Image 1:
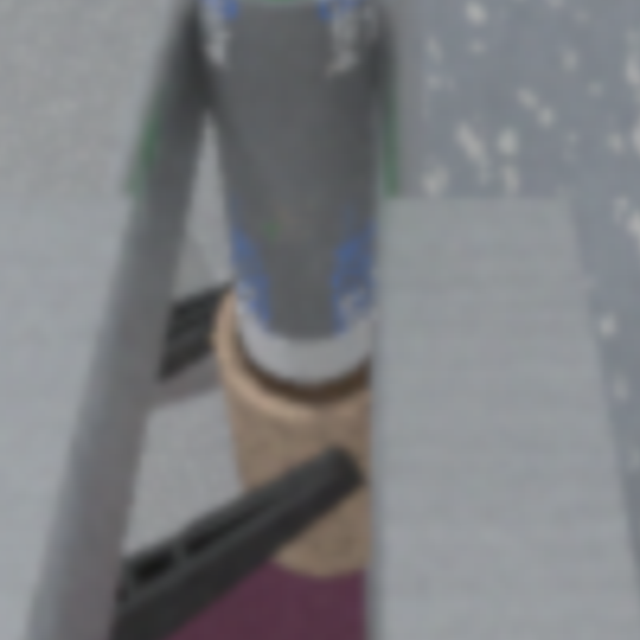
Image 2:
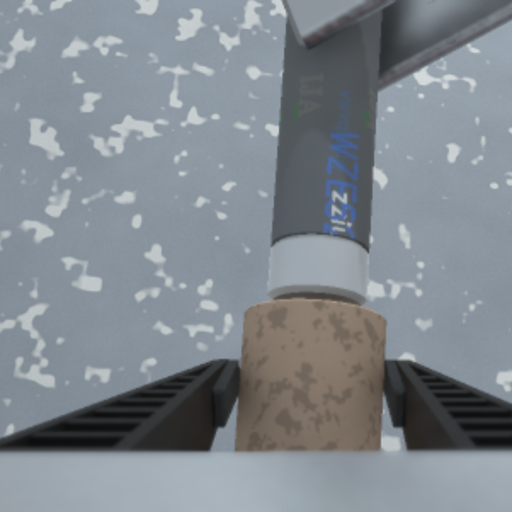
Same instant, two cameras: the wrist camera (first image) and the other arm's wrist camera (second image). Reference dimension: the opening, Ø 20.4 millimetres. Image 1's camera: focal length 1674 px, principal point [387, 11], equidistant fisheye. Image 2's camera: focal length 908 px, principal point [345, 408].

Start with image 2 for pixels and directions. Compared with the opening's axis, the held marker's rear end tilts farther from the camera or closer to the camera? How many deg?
0°

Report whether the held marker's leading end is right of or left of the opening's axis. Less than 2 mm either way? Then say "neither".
neither
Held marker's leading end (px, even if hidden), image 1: [310, 323]
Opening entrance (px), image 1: [313, 331]
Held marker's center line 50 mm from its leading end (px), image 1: [292, 78]
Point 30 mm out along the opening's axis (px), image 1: [304, 199]
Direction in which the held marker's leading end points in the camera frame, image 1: [0.00, 0.67, 0.74]
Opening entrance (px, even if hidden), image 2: [315, 317]
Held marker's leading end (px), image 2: [316, 304]
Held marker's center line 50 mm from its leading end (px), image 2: [332, 47]
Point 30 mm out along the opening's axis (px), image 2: [325, 160]
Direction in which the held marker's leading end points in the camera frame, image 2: [-0.05, 0.99, -0.14]
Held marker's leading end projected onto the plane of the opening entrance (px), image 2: [316, 316]
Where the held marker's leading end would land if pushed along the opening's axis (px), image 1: [310, 333]
